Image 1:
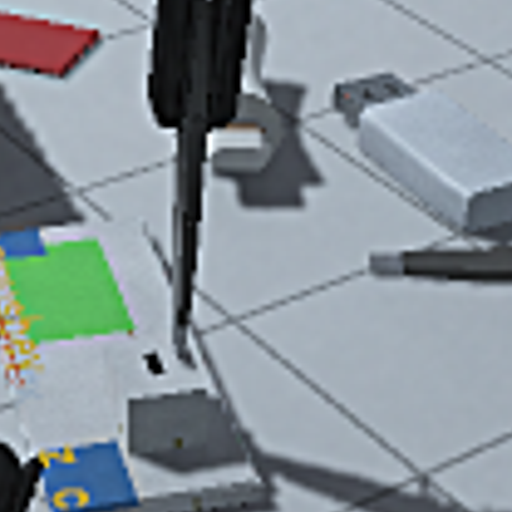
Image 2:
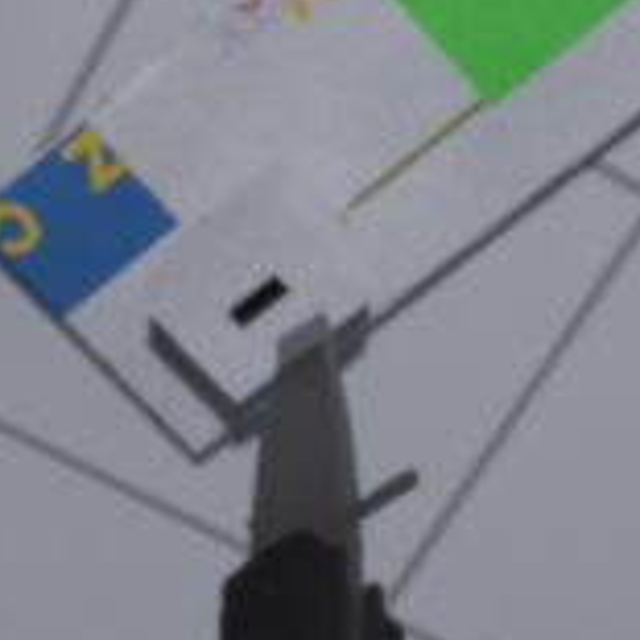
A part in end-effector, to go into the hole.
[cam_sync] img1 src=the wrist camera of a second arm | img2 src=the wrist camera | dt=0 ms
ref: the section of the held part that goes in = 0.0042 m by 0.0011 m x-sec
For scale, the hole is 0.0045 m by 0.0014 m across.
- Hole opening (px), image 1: (154, 363)
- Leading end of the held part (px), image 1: (178, 349)
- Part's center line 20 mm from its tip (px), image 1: (186, 220)
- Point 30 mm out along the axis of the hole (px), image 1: (151, 165)
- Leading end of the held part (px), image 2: (303, 329)
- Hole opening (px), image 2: (258, 301)
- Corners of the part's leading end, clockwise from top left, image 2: (276, 339), (322, 309), (330, 319), (284, 349)
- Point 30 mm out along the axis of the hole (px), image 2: (234, 509)
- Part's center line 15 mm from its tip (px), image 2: (304, 434)
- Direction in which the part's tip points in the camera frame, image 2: [-0.01, -0.38, 0.93]
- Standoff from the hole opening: 0.8 mm
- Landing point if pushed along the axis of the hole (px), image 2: (303, 324)
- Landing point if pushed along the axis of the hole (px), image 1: (178, 354)
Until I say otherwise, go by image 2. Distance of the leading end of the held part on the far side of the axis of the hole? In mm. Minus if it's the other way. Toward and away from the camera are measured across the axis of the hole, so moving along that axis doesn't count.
1.5
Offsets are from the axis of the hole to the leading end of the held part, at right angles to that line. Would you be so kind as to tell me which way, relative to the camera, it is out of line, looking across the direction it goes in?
Away from the camera
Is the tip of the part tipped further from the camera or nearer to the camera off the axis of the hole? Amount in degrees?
2° nearer
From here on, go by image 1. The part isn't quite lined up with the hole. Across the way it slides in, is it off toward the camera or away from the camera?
away
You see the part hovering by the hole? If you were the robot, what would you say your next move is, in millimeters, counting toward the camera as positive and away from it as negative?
+2.2 mm
